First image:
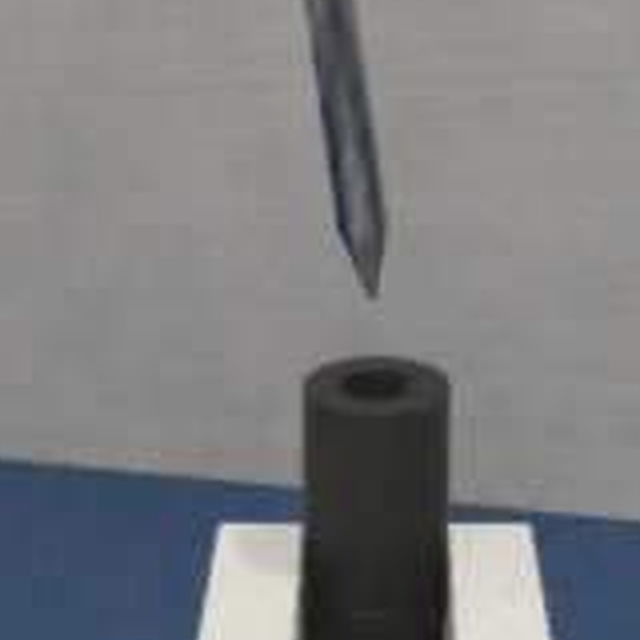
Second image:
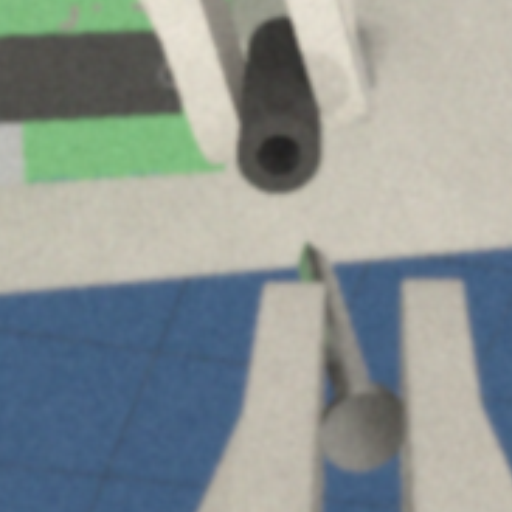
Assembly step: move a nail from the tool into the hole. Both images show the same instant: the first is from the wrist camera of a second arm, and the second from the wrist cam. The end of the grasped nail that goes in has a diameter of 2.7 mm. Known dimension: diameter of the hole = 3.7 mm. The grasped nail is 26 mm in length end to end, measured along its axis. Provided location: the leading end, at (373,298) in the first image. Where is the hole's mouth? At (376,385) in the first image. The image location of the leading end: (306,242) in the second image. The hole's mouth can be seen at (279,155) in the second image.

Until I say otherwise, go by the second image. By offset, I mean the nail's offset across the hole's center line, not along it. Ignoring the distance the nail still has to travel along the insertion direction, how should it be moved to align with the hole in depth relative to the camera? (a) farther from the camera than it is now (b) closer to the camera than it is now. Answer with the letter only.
b

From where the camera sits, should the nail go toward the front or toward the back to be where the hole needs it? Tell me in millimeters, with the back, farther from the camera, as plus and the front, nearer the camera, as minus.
-7.2 mm

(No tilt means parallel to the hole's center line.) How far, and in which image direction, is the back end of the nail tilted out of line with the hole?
8.3° to the right

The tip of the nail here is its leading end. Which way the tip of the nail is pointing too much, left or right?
It points too much to the left.

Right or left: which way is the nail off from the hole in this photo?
It's off to the right.

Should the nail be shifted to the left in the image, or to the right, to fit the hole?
It should be shifted to the left.
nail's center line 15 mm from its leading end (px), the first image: (332,11)
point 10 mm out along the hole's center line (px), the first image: (378,183)
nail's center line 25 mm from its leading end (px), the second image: (361,419)
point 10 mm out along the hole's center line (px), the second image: (276,212)
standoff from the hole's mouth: 1.5 mm
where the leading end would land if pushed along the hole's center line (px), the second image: (306,234)
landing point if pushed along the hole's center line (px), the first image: (373,325)
